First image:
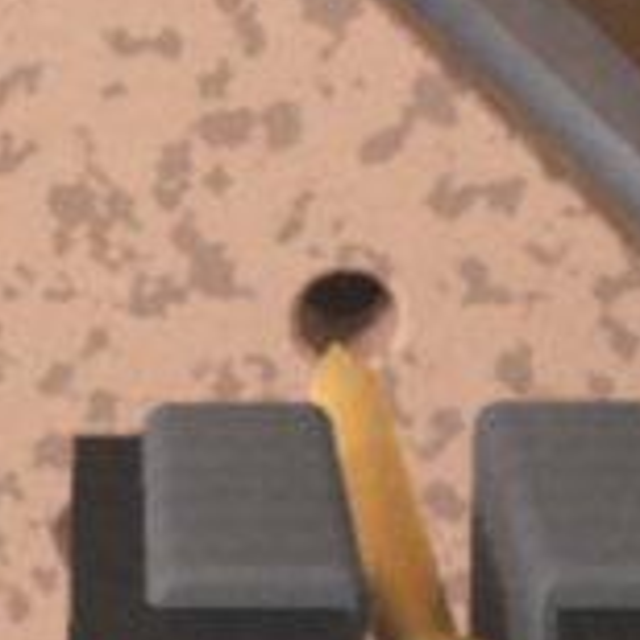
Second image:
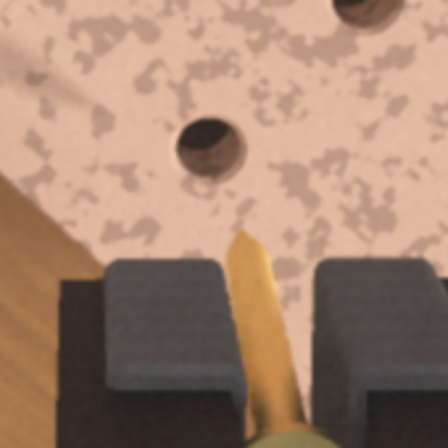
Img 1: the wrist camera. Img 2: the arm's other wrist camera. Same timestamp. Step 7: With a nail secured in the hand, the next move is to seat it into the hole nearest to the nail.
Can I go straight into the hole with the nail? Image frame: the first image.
Not yet. Tilt the nail's back end 3 deg left, pivoting on its leading end. Move the nail 1 mm right and 3 mm farther from the camera. Then guide it straight in.
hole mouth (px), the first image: (348, 321)
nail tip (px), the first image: (335, 347)
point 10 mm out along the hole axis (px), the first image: (360, 391)
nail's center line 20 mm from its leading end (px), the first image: (382, 519)
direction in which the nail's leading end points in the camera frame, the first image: [0.00, -0.20, 0.98]
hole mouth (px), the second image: (208, 150)
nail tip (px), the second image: (240, 231)
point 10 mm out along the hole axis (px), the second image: (222, 192)
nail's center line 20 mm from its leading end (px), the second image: (263, 344)
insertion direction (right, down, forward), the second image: [-0.02, -0.21, 0.98]
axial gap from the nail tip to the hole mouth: 11 mm
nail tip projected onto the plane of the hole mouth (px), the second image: (224, 181)
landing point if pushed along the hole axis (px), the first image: (324, 271)
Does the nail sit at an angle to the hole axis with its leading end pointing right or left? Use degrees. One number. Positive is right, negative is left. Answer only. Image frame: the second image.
+3
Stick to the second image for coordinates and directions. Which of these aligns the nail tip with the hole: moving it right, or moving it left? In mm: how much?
0 mm
